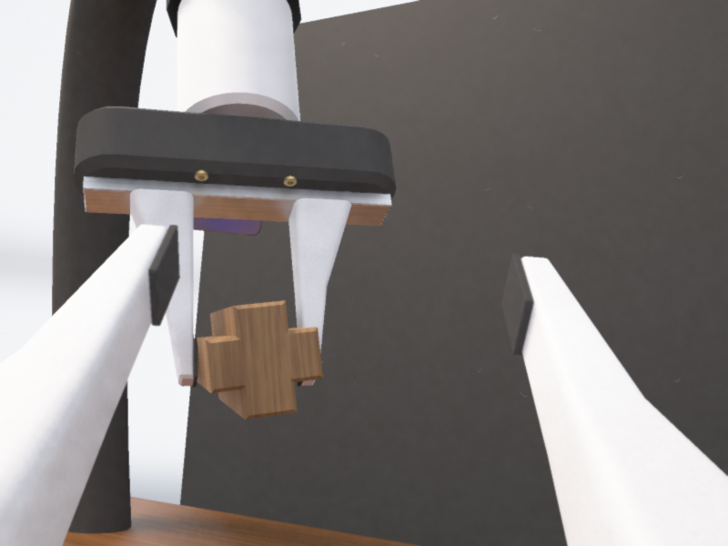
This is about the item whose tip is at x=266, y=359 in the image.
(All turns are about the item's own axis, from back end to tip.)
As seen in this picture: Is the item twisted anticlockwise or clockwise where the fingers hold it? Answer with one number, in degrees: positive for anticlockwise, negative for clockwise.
+7
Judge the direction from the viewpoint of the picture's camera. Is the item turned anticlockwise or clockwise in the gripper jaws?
Anticlockwise
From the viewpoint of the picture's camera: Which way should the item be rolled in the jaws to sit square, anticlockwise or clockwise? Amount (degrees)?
7° clockwise
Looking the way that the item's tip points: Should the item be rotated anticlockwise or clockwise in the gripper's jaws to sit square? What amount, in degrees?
7° anticlockwise
